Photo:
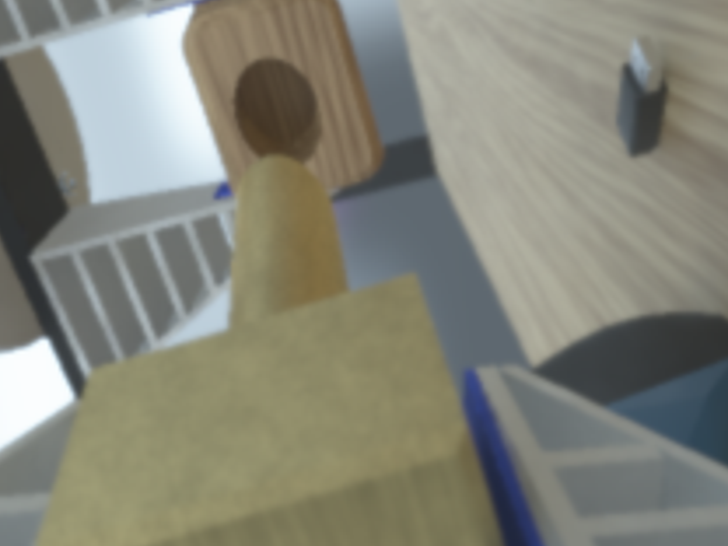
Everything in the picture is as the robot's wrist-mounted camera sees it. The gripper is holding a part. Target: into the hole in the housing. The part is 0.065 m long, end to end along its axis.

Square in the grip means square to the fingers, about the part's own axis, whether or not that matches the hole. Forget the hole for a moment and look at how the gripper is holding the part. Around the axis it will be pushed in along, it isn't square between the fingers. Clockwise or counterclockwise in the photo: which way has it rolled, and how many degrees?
counterclockwise, 14 degrees
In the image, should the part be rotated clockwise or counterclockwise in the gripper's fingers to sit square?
clockwise
